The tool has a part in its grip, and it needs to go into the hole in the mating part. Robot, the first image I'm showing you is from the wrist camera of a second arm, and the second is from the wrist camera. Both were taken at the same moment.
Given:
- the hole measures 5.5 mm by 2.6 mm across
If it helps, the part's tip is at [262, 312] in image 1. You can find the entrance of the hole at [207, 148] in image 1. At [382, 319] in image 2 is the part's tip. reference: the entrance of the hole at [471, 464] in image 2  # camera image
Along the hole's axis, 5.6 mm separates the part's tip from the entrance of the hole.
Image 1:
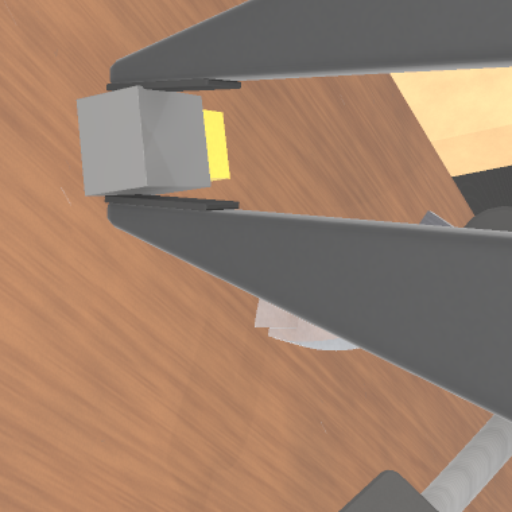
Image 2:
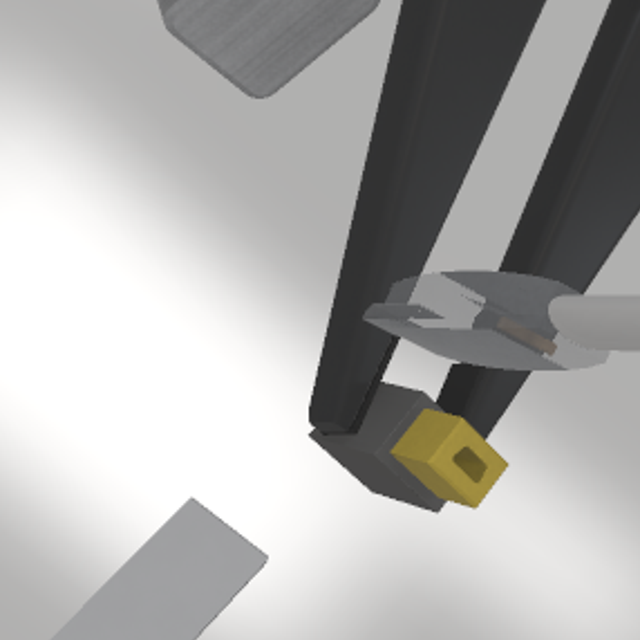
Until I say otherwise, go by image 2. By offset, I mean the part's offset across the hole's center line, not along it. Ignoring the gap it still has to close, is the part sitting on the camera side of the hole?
Yes

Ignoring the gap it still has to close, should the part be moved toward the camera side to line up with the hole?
No

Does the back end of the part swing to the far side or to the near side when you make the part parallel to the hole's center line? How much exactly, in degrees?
Far side, 6°

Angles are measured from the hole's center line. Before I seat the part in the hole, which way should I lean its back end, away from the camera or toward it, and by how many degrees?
Away from the camera, by 6 degrees.

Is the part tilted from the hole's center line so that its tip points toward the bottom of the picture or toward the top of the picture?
Down

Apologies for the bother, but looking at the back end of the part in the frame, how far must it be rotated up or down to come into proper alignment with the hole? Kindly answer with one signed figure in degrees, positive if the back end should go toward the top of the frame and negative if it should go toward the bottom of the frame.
-4°

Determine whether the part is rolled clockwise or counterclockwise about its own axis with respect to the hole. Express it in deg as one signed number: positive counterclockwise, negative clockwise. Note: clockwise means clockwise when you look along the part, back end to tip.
16

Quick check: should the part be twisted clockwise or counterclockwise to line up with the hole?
clockwise
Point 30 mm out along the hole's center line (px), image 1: [293, 155]
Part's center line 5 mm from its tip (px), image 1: [278, 313]
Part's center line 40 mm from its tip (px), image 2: [585, 322]
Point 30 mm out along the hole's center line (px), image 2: [628, 507]
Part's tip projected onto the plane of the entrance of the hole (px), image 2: [355, 314]
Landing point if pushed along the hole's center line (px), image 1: [244, 317]

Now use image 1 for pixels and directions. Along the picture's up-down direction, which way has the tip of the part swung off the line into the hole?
Upward
